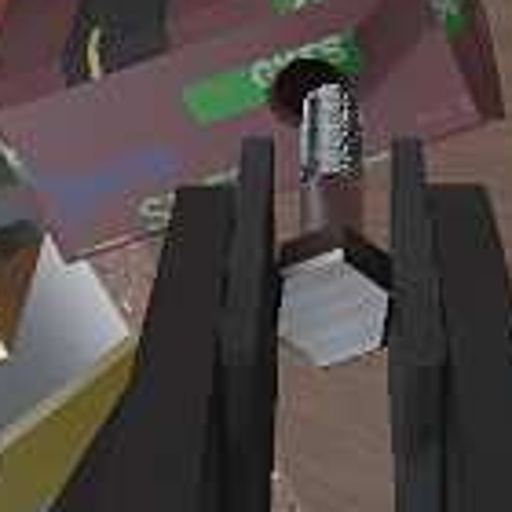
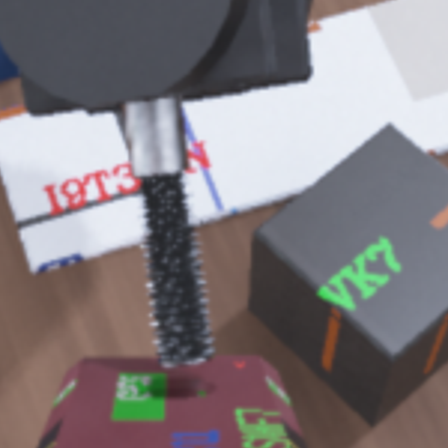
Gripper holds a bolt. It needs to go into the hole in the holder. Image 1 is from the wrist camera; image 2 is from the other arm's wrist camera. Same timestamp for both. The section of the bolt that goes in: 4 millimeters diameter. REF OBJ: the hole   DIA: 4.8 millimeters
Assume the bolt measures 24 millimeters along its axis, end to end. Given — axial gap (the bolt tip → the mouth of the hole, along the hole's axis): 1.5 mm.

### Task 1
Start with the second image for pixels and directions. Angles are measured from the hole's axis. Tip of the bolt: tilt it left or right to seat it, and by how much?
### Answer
Left by 7°
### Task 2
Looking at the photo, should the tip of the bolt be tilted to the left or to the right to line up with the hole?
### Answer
To the left.
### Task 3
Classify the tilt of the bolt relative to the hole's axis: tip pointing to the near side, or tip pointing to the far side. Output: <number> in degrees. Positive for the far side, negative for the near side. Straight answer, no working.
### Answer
-3
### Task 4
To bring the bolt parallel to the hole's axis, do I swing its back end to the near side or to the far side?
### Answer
near side
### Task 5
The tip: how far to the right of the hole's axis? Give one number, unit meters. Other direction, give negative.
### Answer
0.0010
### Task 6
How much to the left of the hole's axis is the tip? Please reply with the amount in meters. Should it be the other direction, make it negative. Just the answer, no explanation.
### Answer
-0.0010
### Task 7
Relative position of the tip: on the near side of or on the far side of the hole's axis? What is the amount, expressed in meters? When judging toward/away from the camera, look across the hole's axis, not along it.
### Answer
far side, 0.0013 m
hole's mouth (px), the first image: (309, 92)
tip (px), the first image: (331, 110)
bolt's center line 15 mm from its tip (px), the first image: (332, 224)
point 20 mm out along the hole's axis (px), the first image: (305, 288)
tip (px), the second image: (186, 361)
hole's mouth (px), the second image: (171, 387)
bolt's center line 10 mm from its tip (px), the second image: (166, 209)
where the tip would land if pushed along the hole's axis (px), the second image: (186, 383)
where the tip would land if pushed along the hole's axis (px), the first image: (331, 98)
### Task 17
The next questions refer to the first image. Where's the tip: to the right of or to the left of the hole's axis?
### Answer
right
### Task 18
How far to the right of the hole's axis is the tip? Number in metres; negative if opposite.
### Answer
0.0015
